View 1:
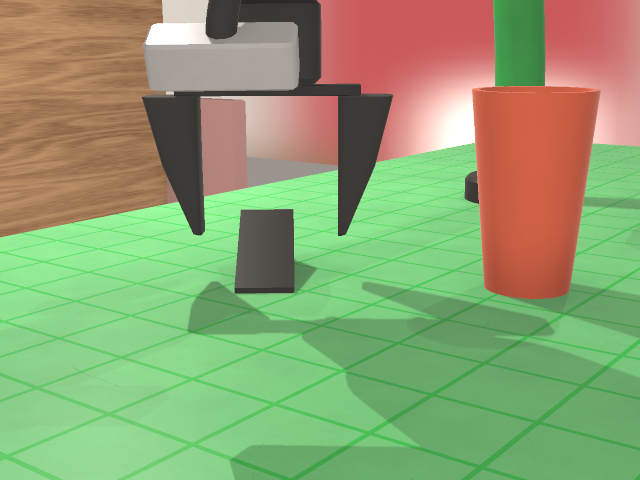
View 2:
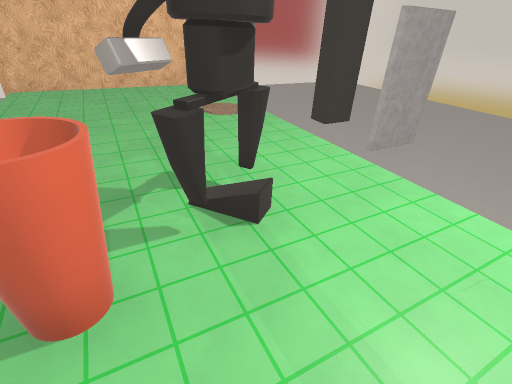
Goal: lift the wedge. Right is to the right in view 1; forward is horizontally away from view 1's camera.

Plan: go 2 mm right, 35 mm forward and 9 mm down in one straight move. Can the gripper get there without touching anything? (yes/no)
yes
